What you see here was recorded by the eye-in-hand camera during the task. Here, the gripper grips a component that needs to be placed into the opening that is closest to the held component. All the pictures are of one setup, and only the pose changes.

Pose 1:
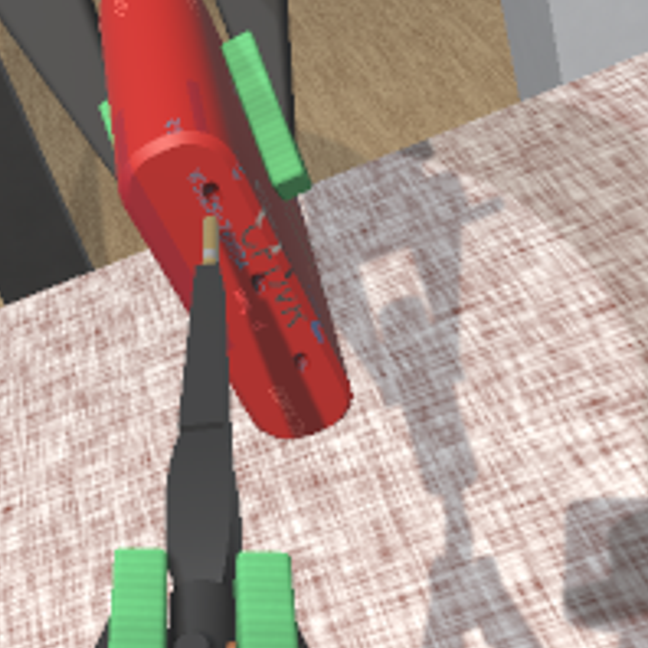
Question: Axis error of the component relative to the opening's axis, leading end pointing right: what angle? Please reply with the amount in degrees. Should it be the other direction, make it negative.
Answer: 7

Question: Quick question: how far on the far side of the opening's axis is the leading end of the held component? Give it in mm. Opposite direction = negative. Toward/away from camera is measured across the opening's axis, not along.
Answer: 1.7

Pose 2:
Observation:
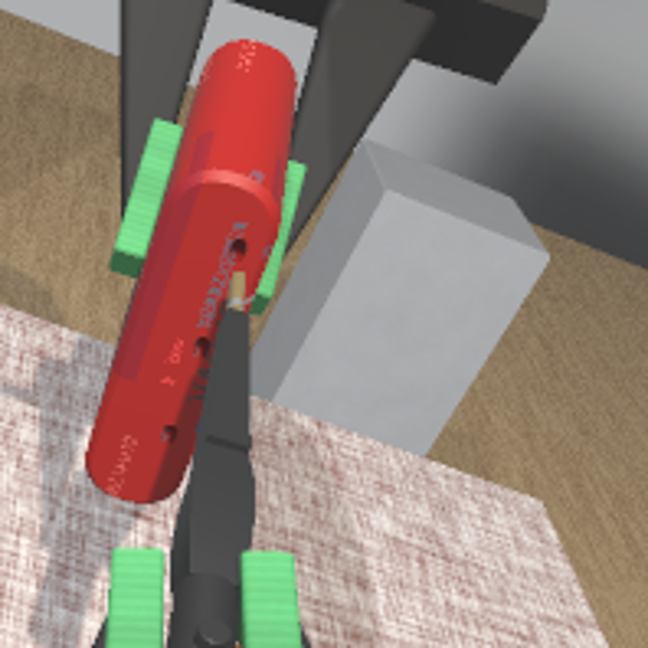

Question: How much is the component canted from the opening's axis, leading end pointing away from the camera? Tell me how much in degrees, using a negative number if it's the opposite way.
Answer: 0

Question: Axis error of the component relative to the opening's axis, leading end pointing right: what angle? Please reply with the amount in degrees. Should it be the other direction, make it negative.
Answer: -2

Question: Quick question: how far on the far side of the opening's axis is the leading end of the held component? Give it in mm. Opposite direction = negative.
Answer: 1.2

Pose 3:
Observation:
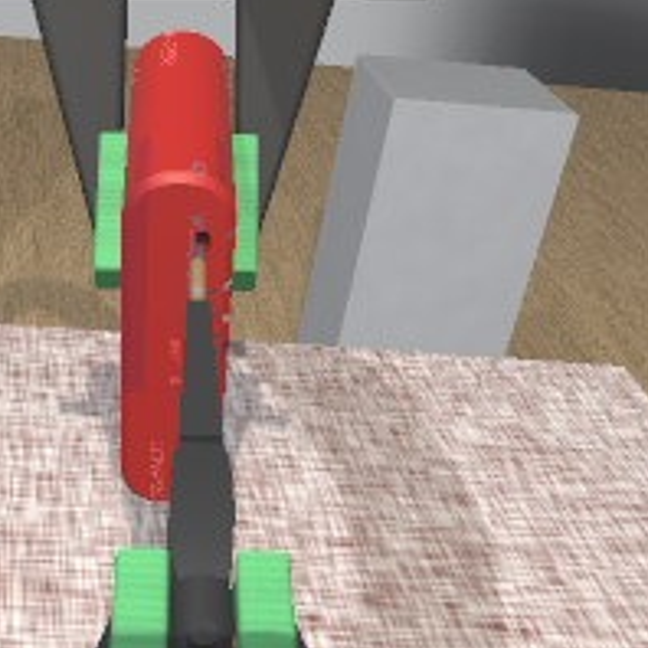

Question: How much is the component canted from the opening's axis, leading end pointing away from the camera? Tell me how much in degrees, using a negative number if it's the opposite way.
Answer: 0

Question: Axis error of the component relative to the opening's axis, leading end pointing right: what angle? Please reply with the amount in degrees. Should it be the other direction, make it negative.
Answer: 0

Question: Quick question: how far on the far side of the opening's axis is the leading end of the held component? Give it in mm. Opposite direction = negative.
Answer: -1.8

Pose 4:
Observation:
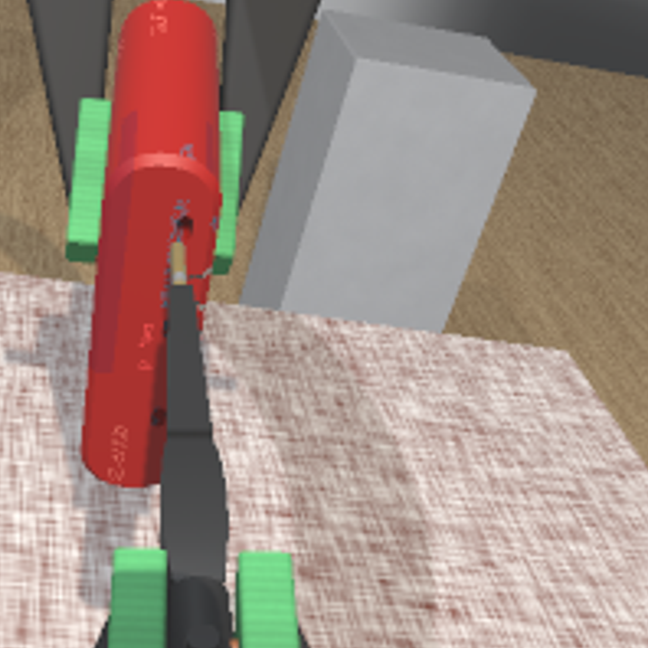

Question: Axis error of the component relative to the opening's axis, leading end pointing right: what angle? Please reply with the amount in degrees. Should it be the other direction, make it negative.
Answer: -2

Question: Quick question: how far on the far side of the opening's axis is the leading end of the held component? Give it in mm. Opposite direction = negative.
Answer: 0.6
